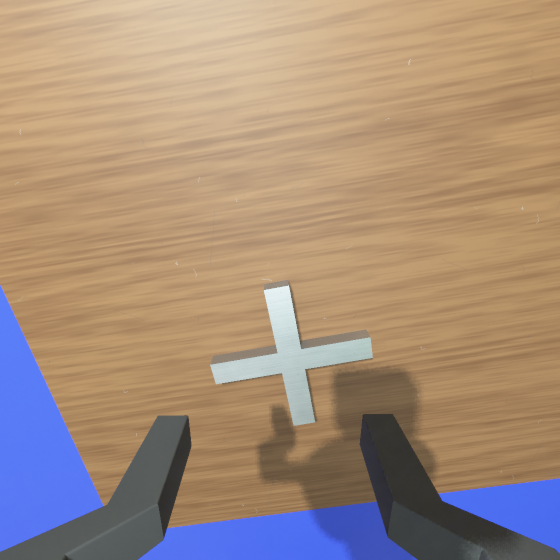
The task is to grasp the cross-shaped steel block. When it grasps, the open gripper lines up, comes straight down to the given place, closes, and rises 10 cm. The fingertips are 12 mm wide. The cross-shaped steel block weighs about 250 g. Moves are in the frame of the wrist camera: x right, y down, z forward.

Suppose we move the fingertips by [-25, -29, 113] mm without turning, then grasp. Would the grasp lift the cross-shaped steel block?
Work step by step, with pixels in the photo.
Open fingertips: [198, 305] and [278, 304]
Their height above the table: 4 mm
Way in: a finger hits the cross-shaped steel block at [291, 300].
Answer: No.

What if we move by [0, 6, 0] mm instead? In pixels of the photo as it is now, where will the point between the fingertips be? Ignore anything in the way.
[275, 449]

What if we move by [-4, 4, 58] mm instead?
[268, 383]

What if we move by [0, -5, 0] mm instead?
[275, 413]

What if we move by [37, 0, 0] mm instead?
[400, 430]

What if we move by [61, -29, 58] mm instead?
[407, 314]

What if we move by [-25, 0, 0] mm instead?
[191, 430]

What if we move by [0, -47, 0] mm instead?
[275, 271]

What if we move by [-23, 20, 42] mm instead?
[221, 433]
